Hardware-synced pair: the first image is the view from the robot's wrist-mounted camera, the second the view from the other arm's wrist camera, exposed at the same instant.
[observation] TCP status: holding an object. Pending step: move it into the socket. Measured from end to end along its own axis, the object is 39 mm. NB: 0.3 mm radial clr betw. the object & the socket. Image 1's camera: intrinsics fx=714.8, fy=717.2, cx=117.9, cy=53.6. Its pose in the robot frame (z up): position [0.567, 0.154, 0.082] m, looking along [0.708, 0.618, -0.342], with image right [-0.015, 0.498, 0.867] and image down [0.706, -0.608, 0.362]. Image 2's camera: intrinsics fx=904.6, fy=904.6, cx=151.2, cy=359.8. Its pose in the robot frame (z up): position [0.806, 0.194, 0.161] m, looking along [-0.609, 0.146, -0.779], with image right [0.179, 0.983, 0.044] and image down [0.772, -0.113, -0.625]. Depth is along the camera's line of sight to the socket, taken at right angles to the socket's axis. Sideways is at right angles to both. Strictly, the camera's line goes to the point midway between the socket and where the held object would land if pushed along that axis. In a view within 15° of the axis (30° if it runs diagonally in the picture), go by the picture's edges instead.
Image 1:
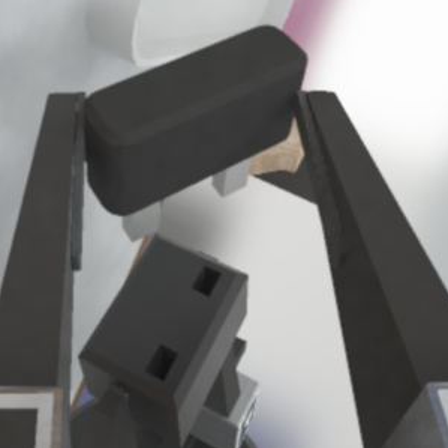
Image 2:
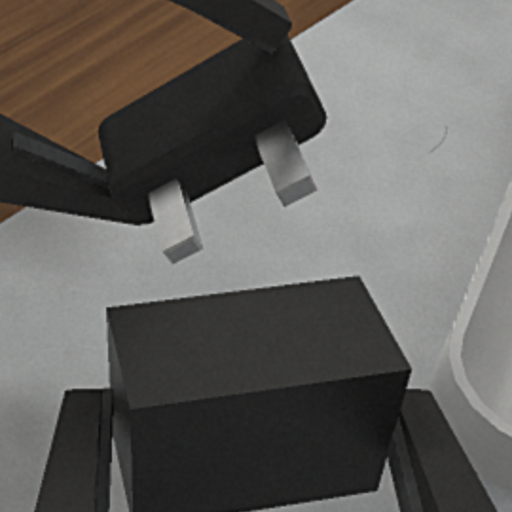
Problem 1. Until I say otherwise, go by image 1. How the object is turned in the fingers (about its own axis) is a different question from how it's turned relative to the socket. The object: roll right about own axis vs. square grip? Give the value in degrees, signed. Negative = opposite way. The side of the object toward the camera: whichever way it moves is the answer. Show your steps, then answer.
Across its leading end, its midline runs from [127, 236] to [240, 180]
Square in the fingers, that would run from [118, 208] to [253, 207]
So it's rolled about 29° right
Answer: 29
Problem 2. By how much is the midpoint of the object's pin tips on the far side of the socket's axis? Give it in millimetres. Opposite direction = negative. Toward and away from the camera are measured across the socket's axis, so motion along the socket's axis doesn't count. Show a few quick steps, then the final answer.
Image 1: leading end at [185, 207], socket at [185, 319]
Image 2: leading end at [239, 223], socket at [228, 322]
Let g be the gap along the axis, d the offset away from image 1's camera, and s the offset to the right in image 1
s ≈ 1.6 mm
In image 1 it looks 21.9 mm out along the axis: 0.47 g + 0.88 d - 0.01 s = 21.9
In image 2 it looks 15.2 mm out along the axis: 0.7 g - 0.54 d + 0.47 s = 15.2
Solving: g = 28.2 mm, d = 9.8 mm
Answer: 9.8
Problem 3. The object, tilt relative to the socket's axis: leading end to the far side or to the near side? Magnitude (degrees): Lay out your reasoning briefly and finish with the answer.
If it were straight, the object would be seen about 36° from end-on
It's seen about 35° from end-on
Its rear end leans 36 - 35 = 1° to the near side, so its leading end points to the far side
Answer: Far side, 1°
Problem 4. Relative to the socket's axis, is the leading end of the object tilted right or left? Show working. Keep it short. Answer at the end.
Leading end at [185, 207]
30 mm back along its center line: [195, 111]
If it were straight, that would be at [180, 108]
The difference has a component of 15.6 px right
At about 5.53 px/mm, that's 15.6 / 5.53 = 2.8 mm
Its rear end leans asin(2.8 / 30) = 5° that way, so its leading end points left
Answer: Left
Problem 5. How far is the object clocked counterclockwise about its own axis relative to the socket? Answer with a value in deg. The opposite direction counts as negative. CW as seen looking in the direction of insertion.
-30
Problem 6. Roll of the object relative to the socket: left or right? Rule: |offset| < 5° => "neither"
Left
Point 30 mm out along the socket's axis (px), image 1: [179, 244]
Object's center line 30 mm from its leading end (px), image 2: [204, 121]
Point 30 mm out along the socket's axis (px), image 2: [184, 205]
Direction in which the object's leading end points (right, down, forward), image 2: [0.16, 0.75, -0.64]
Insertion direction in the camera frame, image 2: [0.19, 0.69, -0.70]
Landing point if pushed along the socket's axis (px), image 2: [287, 332]
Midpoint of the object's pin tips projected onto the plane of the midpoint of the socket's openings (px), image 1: [189, 279]
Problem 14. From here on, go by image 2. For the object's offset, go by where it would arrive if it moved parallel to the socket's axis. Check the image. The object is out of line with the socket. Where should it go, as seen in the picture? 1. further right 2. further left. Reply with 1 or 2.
2
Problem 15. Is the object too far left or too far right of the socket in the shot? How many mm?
Right, 7.5 mm
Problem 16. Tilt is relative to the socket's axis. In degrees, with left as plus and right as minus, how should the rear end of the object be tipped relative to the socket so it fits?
+3°
